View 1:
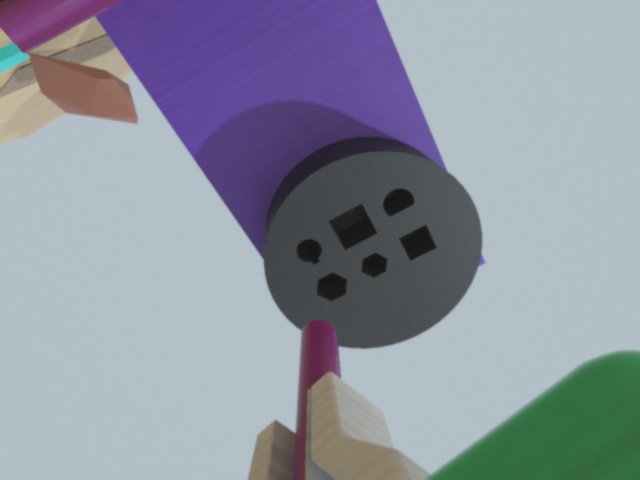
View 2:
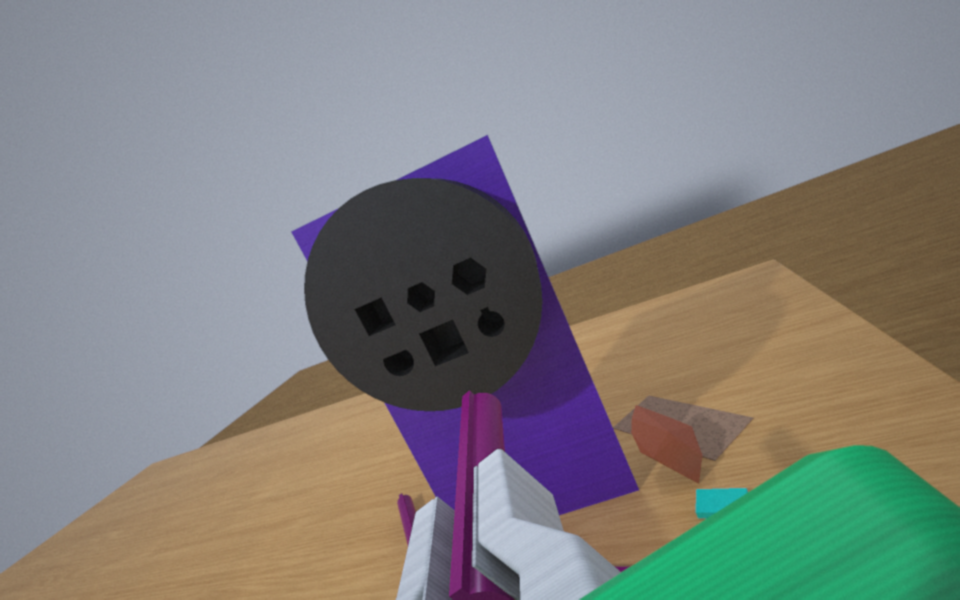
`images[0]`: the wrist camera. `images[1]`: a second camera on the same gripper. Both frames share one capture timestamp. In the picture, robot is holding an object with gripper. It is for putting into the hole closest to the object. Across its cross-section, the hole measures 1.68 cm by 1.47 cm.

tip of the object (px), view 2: (483, 408)
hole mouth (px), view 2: (491, 324)
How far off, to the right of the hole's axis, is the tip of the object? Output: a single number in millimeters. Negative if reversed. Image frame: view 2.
+3
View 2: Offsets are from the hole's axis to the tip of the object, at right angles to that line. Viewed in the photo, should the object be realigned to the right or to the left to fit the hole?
Left
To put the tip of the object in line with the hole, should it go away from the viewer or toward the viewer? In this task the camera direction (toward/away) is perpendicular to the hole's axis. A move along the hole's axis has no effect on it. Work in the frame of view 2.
toward
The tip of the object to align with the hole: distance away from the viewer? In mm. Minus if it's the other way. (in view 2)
-5
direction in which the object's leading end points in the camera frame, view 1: [0.00, -0.34, 0.94]
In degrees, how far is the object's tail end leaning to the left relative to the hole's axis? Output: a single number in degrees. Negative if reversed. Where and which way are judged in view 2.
-5
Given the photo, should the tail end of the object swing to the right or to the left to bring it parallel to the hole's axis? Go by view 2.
left
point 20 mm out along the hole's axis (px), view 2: (488, 336)
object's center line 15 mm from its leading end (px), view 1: (318, 358)
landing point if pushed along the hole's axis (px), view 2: (494, 333)
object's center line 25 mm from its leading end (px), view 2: (483, 455)
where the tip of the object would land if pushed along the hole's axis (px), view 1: (304, 242)
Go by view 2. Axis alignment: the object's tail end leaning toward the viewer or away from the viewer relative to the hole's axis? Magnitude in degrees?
4 degrees away
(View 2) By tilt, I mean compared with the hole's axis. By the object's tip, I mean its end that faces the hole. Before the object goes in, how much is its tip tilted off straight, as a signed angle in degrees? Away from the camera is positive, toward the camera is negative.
-4°
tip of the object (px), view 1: (318, 334)
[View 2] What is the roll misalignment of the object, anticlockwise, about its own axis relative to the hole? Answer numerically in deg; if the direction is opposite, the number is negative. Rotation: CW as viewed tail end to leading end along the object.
+19
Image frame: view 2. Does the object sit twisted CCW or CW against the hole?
It sits twisted 19° CCW.
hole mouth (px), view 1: (309, 250)
